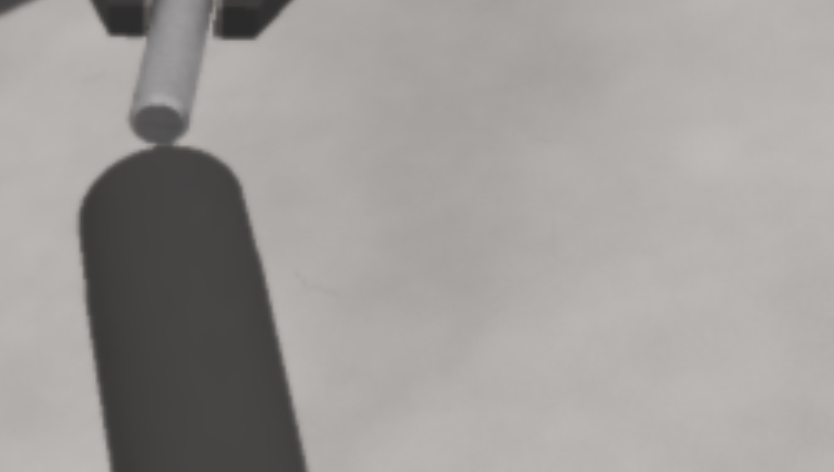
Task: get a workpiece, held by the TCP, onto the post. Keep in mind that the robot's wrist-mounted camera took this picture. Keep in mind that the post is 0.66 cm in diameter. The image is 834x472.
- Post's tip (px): (158, 124)
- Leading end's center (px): (160, 216)
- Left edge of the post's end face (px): (134, 120)
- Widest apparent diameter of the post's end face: 49 px
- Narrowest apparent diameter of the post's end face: 40 px
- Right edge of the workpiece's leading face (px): (242, 219)
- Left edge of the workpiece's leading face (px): (78, 212)
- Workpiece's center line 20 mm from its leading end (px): (183, 340)
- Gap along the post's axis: 0.012 m
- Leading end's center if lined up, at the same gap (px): (142, 196)
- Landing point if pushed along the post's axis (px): (175, 144)
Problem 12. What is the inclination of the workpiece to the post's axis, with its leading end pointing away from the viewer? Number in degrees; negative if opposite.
7.1
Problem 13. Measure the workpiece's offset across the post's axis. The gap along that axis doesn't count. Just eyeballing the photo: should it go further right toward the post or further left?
It should go further left.
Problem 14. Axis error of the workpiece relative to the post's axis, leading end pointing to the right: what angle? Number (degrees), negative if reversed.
-12.8
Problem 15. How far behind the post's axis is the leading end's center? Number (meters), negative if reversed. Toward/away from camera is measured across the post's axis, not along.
0.002
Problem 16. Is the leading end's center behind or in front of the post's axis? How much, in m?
0.002 m behind
